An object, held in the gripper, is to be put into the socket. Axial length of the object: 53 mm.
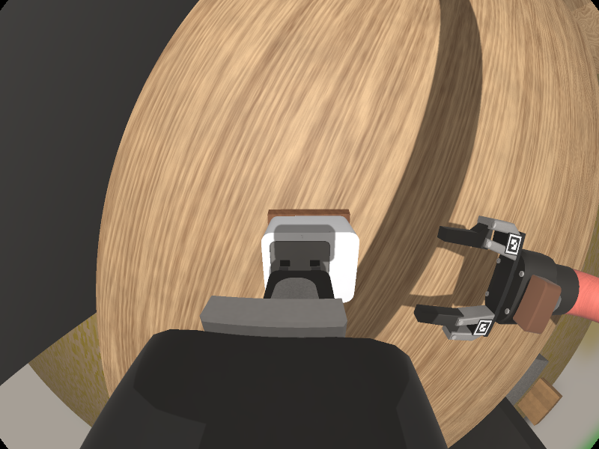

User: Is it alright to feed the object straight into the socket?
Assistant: Yes. It's lined up and straight, so guide it straight in.
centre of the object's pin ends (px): (299, 269)
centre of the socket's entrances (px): (300, 263)
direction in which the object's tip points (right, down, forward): [0.01, -0.29, 0.96]
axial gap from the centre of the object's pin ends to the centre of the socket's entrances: 9.0 mm
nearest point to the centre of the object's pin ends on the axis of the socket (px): (299, 269)
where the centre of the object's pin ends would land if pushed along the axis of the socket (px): (300, 263)
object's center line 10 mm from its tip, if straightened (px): (299, 276)
